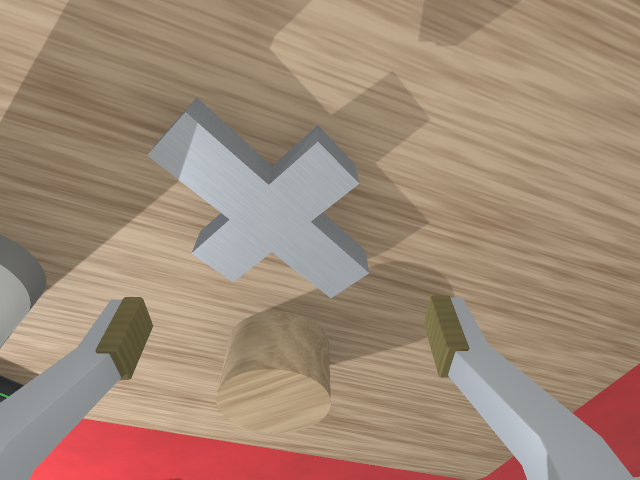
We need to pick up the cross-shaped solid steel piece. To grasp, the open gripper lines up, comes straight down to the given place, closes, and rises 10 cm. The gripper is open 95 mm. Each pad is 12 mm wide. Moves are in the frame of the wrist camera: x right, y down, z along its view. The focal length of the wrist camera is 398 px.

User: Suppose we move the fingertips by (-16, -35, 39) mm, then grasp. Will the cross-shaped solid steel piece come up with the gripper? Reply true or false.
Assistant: true
